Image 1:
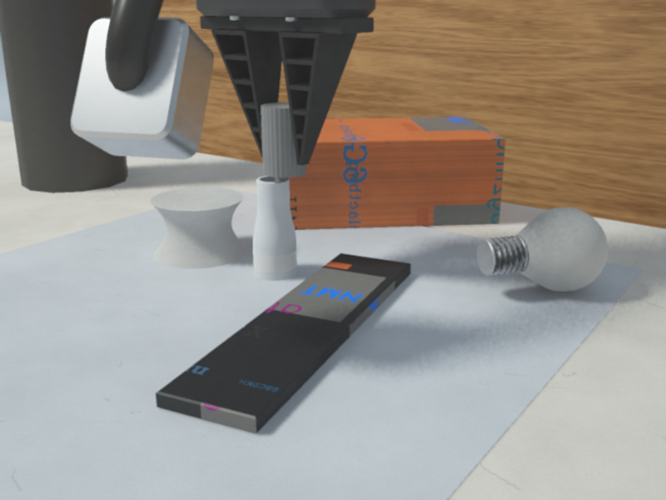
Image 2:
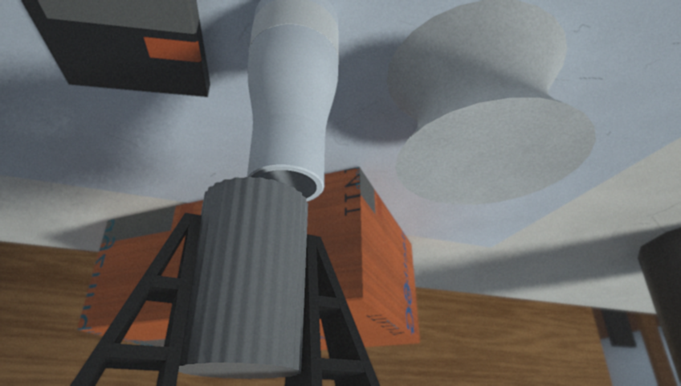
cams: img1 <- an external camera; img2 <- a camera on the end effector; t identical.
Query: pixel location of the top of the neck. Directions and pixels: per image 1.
[272, 179]
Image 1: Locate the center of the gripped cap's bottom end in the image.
[284, 172]
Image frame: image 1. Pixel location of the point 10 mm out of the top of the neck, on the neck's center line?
[272, 158]
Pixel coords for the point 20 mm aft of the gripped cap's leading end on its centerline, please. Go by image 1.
[283, 130]
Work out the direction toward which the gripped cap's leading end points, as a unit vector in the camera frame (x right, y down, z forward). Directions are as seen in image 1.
[0.00, 0.94, 0.33]
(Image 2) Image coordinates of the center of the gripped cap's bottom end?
[256, 203]
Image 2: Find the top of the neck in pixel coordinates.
[285, 186]
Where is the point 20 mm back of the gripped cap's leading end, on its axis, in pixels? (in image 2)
[246, 303]
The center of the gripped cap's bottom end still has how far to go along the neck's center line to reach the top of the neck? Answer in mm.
3.1 mm
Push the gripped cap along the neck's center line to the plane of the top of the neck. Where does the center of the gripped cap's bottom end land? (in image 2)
[258, 189]
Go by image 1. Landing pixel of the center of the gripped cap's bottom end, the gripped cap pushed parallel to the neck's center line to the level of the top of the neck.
[285, 179]
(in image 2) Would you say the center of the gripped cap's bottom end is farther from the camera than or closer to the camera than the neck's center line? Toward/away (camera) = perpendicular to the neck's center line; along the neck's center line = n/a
Farther
